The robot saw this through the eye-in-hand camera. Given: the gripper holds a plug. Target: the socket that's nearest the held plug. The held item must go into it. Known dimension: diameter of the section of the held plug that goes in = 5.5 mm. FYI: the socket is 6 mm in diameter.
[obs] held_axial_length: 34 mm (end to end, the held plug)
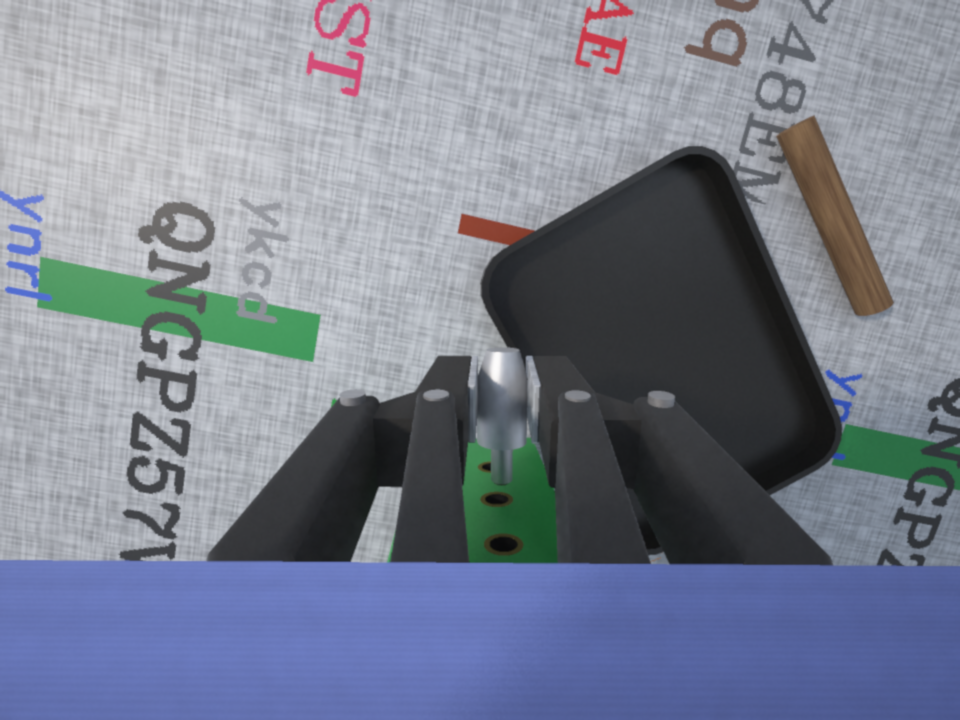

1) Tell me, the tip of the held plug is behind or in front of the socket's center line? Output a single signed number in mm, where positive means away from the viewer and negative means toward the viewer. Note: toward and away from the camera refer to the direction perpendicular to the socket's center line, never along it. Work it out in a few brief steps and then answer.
Leading end at (501, 482), socket at (496, 499)
Gap along the axis ≈ 3.4 mm
Pushed straight in, it lands at (501, 494)
Its miss has a component of 4.5 px away from the viewer
Scale that way ≈ 1.81 px/mm
Offset = 4.5 / 1.81 = 2.5 mm
Answer: +2.5
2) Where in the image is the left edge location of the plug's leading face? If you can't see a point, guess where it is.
(494, 482)
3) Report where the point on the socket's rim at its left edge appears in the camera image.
(484, 499)
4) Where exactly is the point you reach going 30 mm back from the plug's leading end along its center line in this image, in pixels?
(502, 366)
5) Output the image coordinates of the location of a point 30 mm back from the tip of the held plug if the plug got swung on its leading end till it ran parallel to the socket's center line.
(501, 366)
